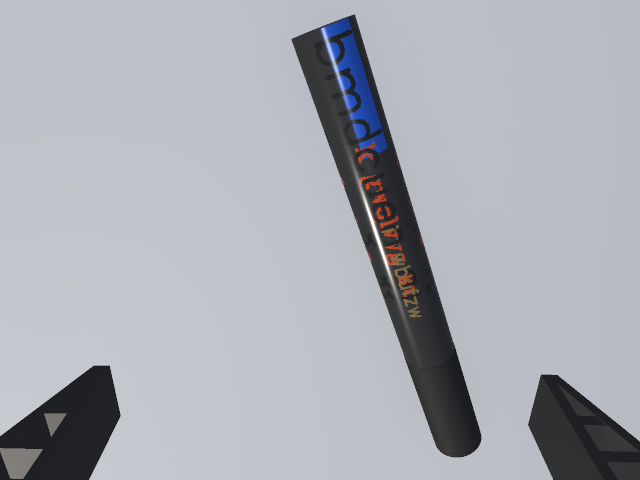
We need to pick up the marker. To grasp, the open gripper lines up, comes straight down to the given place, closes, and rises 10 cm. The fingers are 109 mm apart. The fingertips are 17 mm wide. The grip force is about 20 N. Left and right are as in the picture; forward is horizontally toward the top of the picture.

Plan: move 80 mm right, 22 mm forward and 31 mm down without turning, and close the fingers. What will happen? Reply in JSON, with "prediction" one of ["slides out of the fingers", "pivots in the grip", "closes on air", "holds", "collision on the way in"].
{"prediction": "collision on the way in"}

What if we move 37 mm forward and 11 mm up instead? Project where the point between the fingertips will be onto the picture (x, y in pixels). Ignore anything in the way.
(323, 298)
